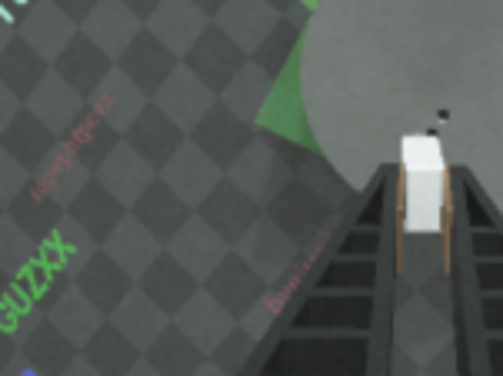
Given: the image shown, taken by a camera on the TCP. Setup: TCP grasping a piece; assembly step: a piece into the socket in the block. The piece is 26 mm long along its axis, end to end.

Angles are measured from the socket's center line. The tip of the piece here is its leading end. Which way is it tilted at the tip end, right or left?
left
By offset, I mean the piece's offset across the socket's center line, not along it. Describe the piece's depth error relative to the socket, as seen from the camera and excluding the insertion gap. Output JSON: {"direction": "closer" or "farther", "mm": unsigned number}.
{"direction": "closer", "mm": 2.5}
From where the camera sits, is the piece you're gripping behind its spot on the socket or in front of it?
In front
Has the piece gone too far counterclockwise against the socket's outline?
Yes
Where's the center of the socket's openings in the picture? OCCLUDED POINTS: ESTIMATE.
[437, 125]
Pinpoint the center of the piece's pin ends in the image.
[416, 149]
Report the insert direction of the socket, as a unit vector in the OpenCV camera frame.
[0.00, -0.25, 0.97]
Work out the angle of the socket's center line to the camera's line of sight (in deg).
20
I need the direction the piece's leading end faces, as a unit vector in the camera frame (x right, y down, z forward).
[-0.08, -0.21, 0.97]
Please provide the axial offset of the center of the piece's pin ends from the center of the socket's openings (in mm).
21.5
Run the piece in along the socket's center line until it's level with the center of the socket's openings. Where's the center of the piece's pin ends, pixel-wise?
[419, 113]
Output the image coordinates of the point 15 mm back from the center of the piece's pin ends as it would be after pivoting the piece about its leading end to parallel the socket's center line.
[413, 180]
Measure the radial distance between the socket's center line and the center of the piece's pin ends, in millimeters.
4.8
